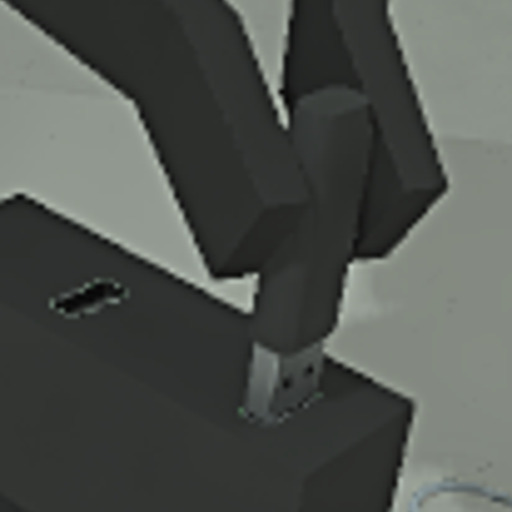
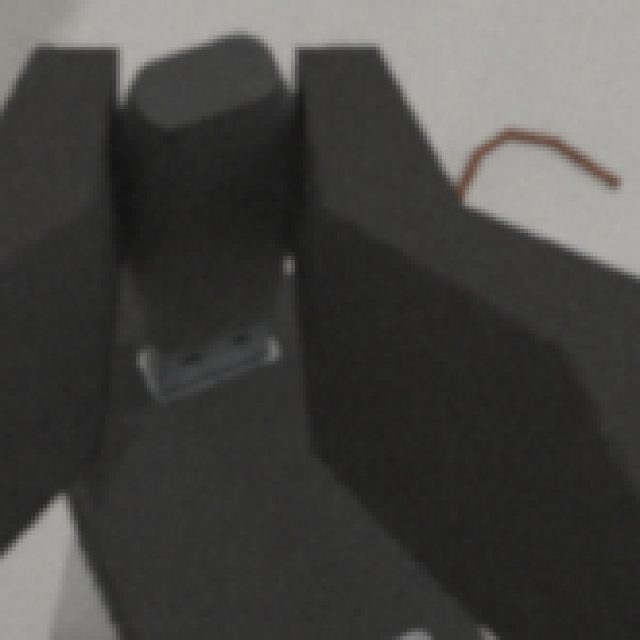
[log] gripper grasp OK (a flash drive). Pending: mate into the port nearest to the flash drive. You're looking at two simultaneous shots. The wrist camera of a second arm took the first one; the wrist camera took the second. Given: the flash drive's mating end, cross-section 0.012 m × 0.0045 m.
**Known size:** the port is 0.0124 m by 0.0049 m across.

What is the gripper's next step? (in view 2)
It's lined up and straight, so push it straight in.

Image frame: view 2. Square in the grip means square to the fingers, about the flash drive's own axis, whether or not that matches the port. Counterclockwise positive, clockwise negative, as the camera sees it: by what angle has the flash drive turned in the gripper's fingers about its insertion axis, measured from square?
23°

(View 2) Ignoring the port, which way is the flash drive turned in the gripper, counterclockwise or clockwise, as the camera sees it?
It's turned counterclockwise in the gripper.
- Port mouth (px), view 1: (279, 403)
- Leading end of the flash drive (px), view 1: (280, 402)
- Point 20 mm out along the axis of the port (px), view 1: (300, 285)
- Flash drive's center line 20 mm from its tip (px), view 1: (301, 284)
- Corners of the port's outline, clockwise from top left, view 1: (240, 411), (291, 381), (317, 395), (266, 426)
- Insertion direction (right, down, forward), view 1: [-0.17, 0.82, 0.55]
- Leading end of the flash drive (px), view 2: (207, 354)
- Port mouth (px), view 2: (208, 355)
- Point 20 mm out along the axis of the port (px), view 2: (208, 263)
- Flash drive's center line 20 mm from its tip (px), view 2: (207, 261)
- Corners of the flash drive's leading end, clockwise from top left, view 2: (144, 356), (252, 315), (271, 351), (161, 394)
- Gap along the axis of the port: 0.2 mm
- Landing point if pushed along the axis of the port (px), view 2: (207, 354)
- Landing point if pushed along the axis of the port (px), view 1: (279, 403)
